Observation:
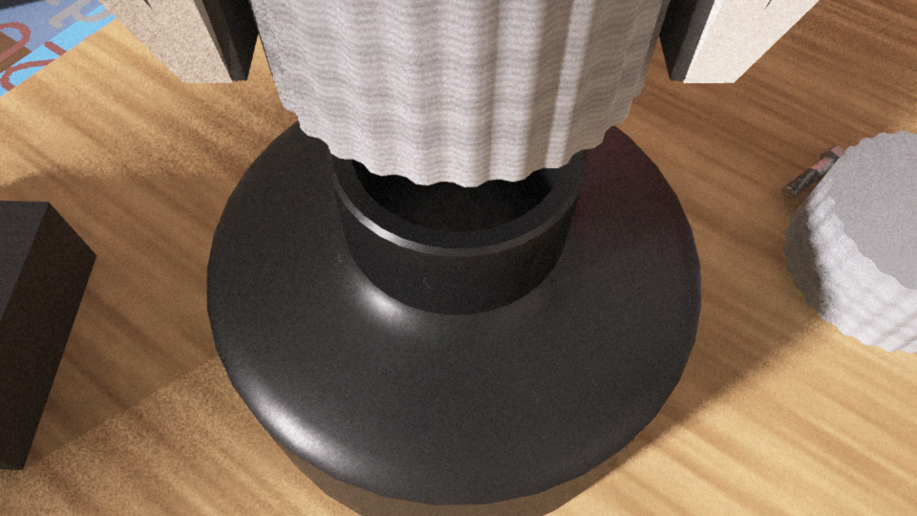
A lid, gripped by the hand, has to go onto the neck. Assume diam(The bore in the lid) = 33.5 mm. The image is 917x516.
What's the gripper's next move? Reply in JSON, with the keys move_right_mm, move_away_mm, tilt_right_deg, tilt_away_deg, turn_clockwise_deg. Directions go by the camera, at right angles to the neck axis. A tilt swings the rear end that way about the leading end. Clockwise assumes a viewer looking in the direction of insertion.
{"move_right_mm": 0.2, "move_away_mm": 0.0, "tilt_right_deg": 1, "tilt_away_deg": -2, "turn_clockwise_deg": 0}
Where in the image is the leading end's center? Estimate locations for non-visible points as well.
(458, 39)
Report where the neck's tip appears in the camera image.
(457, 141)
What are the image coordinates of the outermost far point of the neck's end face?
(459, 52)
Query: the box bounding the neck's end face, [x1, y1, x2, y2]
[331, 52, 582, 248]
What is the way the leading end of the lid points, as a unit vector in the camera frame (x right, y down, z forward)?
[0.00, 0.53, 0.85]
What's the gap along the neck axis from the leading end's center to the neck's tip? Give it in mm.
16 mm
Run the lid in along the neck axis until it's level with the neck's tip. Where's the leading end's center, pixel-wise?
(456, 141)
